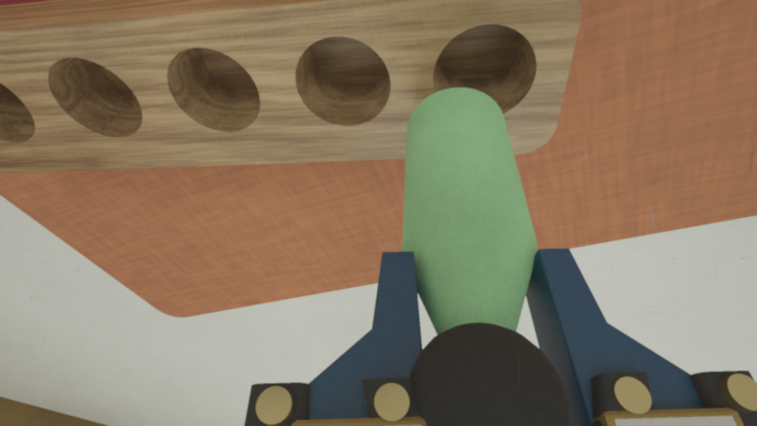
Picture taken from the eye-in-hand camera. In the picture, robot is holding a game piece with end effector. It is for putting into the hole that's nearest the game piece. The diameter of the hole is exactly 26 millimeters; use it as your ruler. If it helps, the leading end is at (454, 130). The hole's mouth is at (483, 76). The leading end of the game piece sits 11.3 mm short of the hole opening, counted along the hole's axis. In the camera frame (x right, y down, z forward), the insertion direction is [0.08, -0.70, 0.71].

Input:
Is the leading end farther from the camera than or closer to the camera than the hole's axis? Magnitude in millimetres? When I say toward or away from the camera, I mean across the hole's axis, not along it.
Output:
Farther, 7.3 mm
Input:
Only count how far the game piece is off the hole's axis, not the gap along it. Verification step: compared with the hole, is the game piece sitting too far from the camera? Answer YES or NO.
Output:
YES
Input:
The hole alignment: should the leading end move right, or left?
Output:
Right
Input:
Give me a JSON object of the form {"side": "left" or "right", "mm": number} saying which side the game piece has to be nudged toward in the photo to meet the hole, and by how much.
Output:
{"side": "right", "mm": 9.0}
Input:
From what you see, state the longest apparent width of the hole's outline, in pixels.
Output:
107 px
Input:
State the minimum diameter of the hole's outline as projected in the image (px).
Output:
91 px
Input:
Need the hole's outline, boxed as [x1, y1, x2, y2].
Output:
[433, 24, 536, 119]
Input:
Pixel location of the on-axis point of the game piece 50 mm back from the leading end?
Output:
(472, 296)
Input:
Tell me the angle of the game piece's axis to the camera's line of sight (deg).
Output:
34°
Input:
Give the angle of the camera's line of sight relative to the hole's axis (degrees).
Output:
28°
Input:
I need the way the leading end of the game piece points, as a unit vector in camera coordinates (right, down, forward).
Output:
[0.07, -0.71, 0.70]
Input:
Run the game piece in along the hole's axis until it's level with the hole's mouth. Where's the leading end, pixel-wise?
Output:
(452, 107)
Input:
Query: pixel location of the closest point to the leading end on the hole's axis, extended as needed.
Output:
(488, 98)
